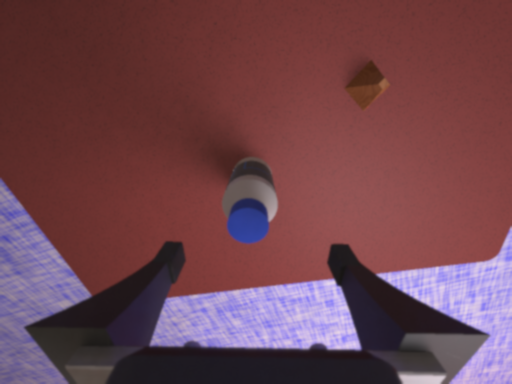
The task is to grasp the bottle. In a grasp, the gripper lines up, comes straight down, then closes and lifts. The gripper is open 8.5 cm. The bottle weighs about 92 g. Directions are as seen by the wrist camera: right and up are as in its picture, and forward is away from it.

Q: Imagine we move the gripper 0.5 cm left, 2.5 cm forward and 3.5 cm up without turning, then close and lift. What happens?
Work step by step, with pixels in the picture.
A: Open fingertips: (191, 192) and (308, 193)
Their height above the table: 7.8 cm
Way in: clear.
The fingers overlap it by 1.9 cm from their tips.
They meet a corner or a slope.
That's too steep for friction to hold.
Answer: It slips out of the fingers as they lift.
